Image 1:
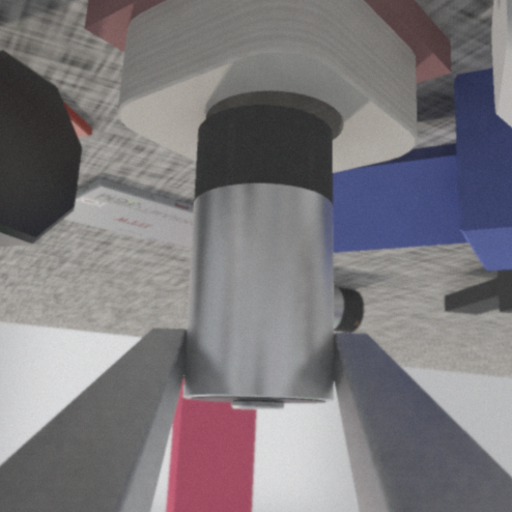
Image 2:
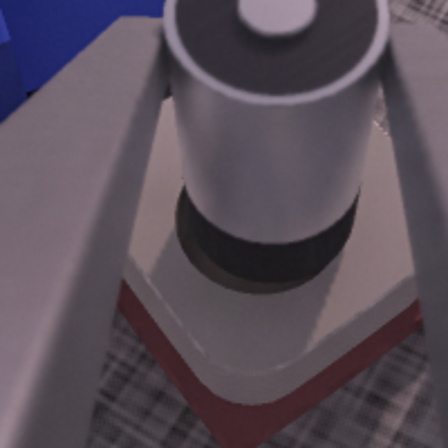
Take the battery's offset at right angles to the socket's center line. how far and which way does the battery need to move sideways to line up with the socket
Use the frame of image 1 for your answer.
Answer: 1.7 mm right
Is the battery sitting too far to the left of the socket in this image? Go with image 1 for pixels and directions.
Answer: Yes
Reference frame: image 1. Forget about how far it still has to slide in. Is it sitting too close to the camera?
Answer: No
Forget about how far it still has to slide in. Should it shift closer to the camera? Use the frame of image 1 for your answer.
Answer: Yes
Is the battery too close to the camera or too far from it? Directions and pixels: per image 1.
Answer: Too far
